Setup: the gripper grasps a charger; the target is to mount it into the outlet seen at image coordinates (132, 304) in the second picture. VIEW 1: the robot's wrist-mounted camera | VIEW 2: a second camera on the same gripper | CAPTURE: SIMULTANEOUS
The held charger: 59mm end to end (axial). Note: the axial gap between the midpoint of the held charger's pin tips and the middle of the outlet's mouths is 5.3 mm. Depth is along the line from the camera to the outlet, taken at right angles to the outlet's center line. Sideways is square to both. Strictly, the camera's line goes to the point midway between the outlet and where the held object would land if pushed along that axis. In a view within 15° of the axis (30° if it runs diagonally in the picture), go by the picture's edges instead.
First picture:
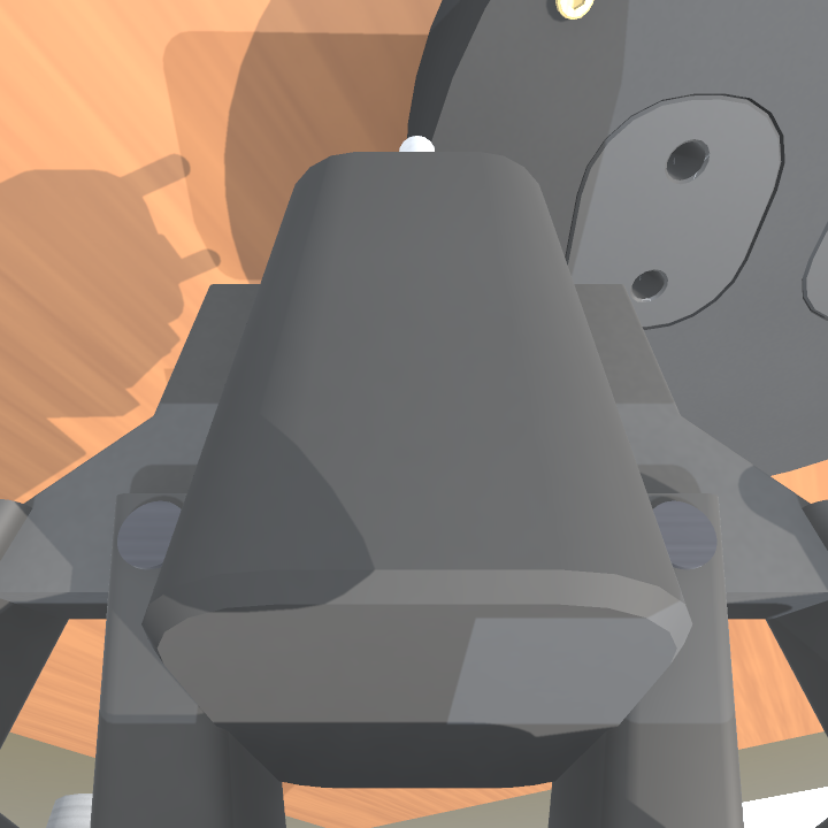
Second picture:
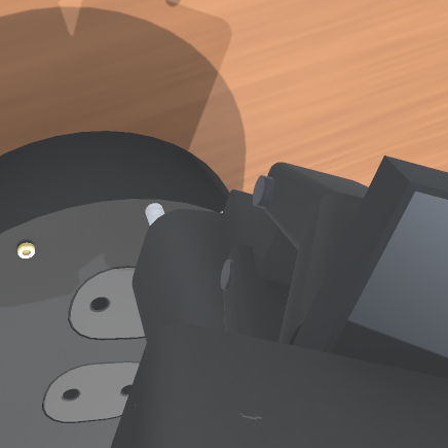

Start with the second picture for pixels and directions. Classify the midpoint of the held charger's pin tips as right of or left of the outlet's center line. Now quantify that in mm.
22.8 mm right
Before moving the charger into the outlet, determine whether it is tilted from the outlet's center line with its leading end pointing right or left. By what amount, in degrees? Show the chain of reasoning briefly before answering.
Leading end at (189, 213)
20 mm back along its center line: (214, 265)
If it were straight, that would be at (217, 269)
The difference has a component of 1.8 px left
At about 4.58 px/mm, that's 1.8 / 4.58 = 0.4 mm
Its tail end leans asin(0.4 / 20) = 1° that way, so its leading end points right
Answer: 1 degree right
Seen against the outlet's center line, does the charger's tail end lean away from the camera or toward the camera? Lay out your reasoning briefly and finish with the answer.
If it were straight, the charger would be seen about 43° from end-on
It's seen about 38° from end-on
Its tail end leans 43 - 38 = 5° toward the camera, so its leading end points away from the camera
Answer: toward
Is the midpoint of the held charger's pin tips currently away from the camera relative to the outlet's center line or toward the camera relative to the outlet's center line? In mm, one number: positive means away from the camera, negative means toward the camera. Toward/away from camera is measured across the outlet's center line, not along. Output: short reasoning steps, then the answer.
The second picture: leading end at (189, 213), outlet at (132, 304)
The first picture: leading end at (417, 226), outlet at (666, 229)
Let g be the gap along the axis, d the offset away from the second picture's camera, and s the offset to the right in the second picture
s ≈ 22.8 mm
In the second picture it looks -16.3 mm out along the axis: 0.76 g + 0.64 d - 0.06 s = -16.3
In the first picture it looks -21.5 mm across the axis (right is positive): 0.96 d + 0.29 s = -21.5
Solving: g = 5.0 mm, d = -29.3 mm
Answer: -29.3
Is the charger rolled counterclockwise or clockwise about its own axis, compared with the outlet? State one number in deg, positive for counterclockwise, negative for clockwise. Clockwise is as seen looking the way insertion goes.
0
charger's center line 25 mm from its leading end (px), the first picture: (417, 347)
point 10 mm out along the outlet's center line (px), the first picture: (695, 261)
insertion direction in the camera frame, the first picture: [-0.06, -0.66, 0.75]
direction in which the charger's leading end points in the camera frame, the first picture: [0.00, -0.71, 0.71]
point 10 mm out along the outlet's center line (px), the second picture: (140, 332)
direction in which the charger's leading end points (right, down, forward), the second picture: [-0.25, -0.43, 0.87]
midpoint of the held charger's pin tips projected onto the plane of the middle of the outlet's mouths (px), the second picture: (182, 200)
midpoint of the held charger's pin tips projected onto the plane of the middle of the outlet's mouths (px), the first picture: (414, 209)
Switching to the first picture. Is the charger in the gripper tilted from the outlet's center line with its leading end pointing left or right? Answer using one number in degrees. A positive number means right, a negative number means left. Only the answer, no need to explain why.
5
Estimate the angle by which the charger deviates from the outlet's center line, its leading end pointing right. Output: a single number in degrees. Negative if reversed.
5
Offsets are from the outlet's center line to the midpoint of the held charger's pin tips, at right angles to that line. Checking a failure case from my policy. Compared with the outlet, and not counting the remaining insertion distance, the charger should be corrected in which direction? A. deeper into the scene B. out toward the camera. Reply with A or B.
A
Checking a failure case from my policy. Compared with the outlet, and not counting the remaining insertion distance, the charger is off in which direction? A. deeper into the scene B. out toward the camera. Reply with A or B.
B
